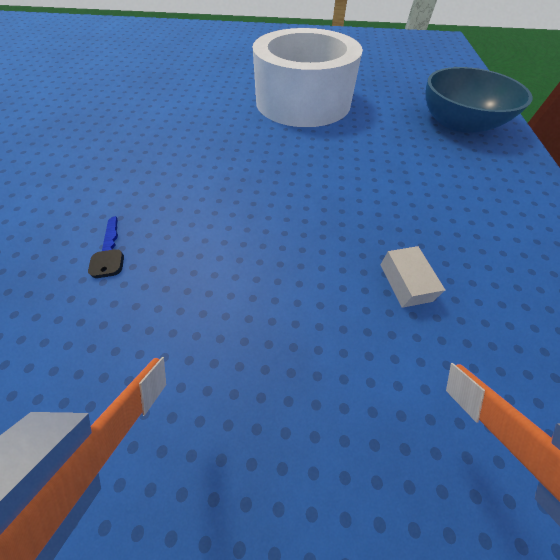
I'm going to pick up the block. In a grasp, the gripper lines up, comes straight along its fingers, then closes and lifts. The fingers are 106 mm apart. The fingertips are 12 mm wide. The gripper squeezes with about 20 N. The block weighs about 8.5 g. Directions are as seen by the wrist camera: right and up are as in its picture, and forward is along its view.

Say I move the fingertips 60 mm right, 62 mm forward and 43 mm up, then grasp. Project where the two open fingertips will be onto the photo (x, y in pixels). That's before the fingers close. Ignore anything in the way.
(308, 265) and (482, 268)

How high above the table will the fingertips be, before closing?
11 mm

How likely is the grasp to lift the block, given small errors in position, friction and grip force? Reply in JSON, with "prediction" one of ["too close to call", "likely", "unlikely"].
{"prediction": "likely"}

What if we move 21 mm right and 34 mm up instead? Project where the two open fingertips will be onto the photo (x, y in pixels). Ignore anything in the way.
(220, 281) and (503, 286)

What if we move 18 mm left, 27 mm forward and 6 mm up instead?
(152, 338) and (373, 342)
